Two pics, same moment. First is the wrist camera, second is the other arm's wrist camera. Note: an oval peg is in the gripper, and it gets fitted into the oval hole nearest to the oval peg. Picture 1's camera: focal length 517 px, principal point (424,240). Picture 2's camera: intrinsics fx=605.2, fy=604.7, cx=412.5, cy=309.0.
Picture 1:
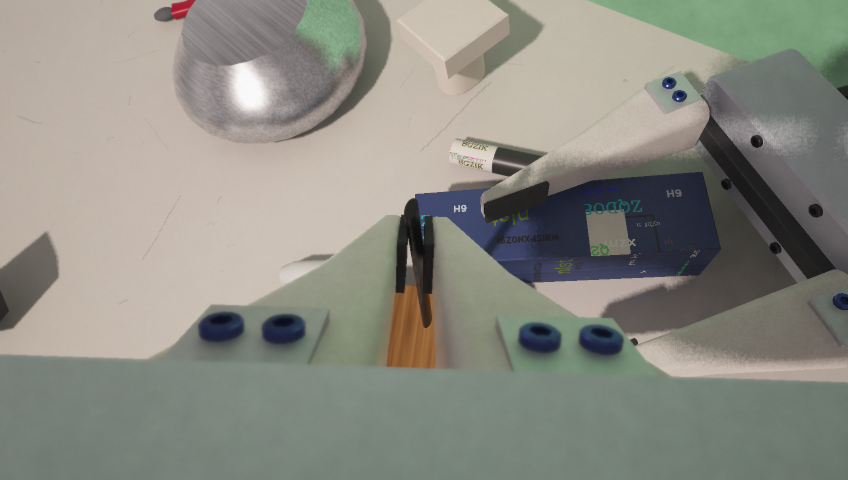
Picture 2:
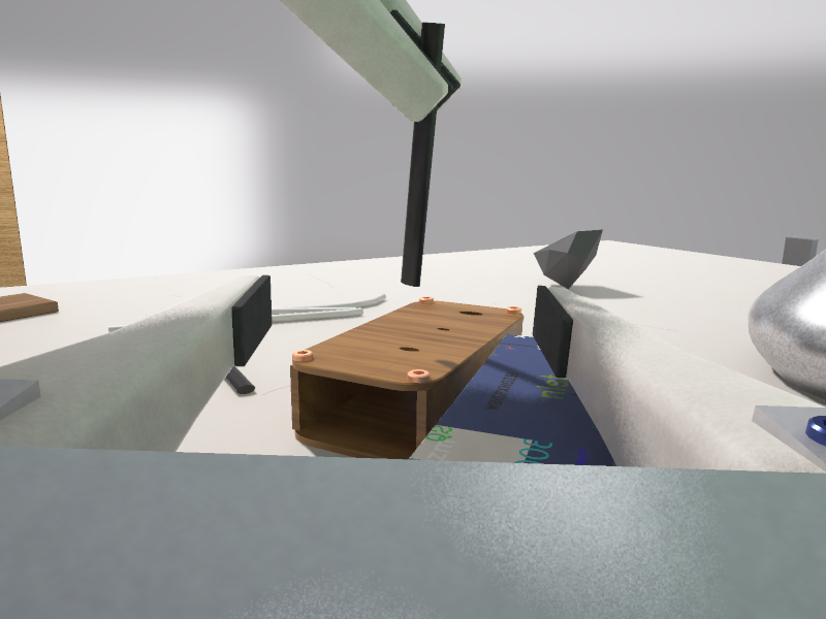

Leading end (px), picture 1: (427,319)
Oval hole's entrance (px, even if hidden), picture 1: (439,332)
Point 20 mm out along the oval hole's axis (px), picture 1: (431,319)
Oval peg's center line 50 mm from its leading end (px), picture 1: (418,258)
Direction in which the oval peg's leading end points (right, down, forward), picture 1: [0.06, 0.52, 0.85]
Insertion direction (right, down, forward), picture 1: [0.18, 0.41, 0.89]
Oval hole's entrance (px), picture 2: (409,349)
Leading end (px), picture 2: (410,283)
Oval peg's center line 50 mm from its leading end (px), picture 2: (424,125)
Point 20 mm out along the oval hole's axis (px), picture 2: (409,290)
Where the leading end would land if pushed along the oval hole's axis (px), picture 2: (409,347)
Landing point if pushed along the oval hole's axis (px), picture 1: (436,333)

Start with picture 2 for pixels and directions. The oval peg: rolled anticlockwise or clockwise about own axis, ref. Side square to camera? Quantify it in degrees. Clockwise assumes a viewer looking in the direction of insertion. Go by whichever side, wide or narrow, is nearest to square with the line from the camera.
Clockwise, 29.5°

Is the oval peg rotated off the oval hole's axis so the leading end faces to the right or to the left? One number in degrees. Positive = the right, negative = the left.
-4.2

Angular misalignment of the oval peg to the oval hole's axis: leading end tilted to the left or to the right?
Left

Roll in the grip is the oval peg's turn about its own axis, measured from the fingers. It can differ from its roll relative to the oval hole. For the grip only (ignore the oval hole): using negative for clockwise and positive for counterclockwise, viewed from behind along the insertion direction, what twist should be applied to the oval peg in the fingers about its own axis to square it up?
11.3°

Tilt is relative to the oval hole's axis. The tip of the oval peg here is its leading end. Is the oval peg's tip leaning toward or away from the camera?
It's leaning away from the camera.

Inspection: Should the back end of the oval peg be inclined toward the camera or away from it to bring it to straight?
The back end should be inclined 8.8° away from the camera.

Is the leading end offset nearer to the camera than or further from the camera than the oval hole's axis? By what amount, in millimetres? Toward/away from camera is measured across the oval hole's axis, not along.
Further, 1.5 mm

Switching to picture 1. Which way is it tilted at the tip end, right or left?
left

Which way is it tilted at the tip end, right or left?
left

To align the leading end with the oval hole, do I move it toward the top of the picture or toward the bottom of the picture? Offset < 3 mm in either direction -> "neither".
neither
